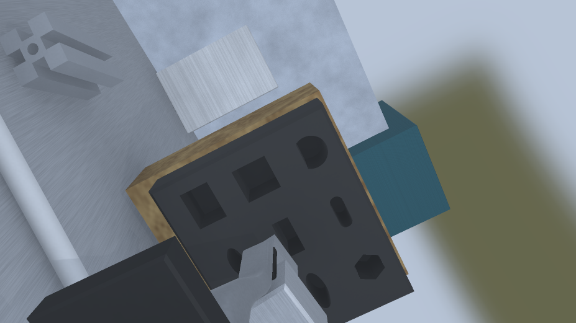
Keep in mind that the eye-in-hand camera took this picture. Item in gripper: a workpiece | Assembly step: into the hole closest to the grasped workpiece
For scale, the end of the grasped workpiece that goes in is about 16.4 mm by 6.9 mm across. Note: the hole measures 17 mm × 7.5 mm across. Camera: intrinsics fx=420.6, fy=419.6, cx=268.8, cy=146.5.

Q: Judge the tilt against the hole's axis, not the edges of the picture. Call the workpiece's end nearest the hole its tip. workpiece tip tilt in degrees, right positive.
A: 4
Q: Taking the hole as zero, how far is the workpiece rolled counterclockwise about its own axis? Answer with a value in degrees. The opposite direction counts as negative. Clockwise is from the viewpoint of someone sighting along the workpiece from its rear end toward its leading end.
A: 8
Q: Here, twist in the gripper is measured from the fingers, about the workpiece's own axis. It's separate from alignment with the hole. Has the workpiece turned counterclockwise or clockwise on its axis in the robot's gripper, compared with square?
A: counterclockwise
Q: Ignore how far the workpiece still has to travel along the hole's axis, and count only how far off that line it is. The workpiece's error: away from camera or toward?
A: Away from the camera.
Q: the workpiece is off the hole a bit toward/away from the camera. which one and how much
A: away, 3.3 mm
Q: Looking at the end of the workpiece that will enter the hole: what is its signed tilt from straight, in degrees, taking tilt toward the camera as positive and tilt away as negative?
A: -5°
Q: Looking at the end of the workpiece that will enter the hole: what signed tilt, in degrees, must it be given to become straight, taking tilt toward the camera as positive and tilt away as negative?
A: 5°
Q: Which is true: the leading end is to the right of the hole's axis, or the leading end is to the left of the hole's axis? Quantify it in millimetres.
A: left, 4.7 mm
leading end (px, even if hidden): (279, 253)
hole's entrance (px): (288, 237)
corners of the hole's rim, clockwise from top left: (271, 224), (287, 217), (305, 249), (289, 257)
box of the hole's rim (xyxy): [271, 217, 305, 257]
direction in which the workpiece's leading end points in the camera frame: [0.05, -0.18, 0.98]
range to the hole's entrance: 18.2 cm
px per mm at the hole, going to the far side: 2.2
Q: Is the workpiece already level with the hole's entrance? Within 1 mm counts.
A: no
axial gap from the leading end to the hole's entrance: 7.0 mm
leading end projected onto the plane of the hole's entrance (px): (278, 245)
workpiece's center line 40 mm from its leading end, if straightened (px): (285, 316)
